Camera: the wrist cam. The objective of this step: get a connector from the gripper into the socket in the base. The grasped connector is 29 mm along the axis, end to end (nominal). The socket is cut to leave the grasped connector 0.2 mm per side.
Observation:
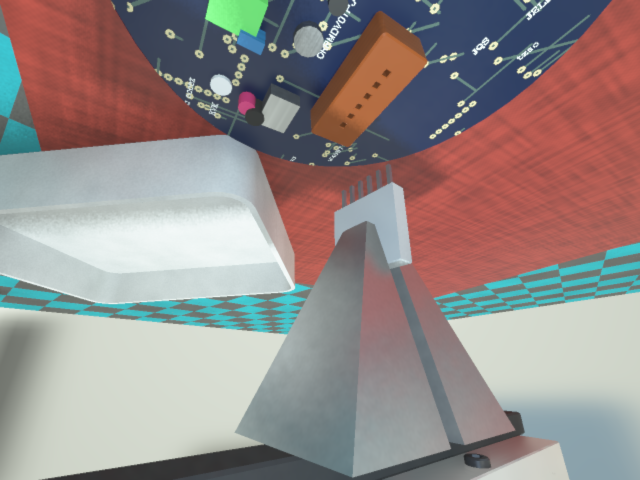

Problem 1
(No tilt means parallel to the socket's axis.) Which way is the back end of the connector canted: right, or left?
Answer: It's canted left.
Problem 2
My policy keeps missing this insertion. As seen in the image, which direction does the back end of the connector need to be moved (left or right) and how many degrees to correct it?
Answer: Right, 4 degrees
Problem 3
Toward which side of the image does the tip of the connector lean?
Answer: Right
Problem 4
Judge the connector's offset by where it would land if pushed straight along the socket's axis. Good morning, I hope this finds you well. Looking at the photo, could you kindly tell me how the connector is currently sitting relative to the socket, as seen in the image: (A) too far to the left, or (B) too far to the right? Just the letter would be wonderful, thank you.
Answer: A
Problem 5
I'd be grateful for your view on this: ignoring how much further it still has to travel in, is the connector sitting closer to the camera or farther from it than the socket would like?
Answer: farther
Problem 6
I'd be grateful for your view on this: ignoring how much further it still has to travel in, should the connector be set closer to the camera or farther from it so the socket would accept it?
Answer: closer
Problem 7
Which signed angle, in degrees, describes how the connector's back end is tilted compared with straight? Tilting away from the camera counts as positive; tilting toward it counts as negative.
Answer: +2°
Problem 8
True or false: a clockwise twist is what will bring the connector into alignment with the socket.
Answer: False
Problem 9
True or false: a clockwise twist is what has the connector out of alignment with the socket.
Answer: True
